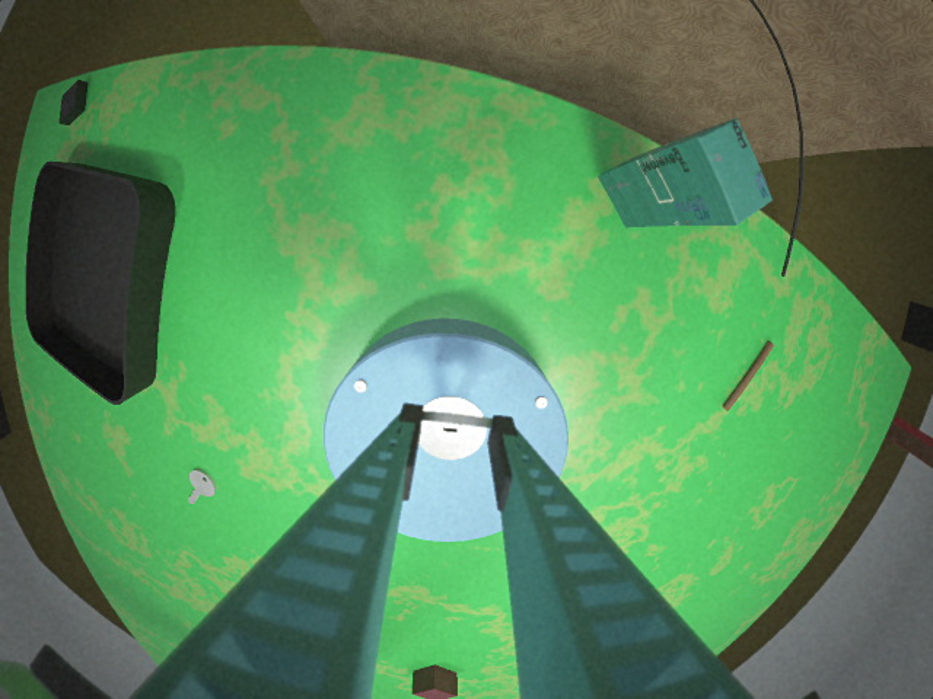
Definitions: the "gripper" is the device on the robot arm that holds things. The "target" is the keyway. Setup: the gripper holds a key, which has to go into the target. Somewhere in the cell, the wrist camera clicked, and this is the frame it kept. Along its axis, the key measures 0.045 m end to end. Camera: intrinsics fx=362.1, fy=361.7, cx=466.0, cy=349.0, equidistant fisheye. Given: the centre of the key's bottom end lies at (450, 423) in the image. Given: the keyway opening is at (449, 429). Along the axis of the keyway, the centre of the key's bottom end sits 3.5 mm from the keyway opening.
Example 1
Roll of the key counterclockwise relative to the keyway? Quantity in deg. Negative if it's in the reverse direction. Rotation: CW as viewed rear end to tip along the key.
-3
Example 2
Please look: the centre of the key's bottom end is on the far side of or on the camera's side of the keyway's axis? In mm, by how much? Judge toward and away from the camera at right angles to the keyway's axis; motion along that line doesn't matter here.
camera's side, 5.3 mm
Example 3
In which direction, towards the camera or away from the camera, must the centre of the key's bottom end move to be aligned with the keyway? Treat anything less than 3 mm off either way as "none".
away
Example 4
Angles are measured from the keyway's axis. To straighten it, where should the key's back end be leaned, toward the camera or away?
It should be leaned away from the camera.
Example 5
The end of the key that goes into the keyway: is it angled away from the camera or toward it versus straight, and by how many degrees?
Away from the camera, 30°
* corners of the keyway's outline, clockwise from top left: (442, 426), (457, 428), (457, 433), (442, 431)
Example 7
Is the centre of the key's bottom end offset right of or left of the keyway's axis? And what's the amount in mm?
right, 0.1 mm
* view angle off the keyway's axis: 29°
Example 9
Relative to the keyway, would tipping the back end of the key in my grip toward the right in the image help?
No
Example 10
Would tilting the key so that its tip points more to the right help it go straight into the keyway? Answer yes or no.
yes
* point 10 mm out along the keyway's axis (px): (449, 441)
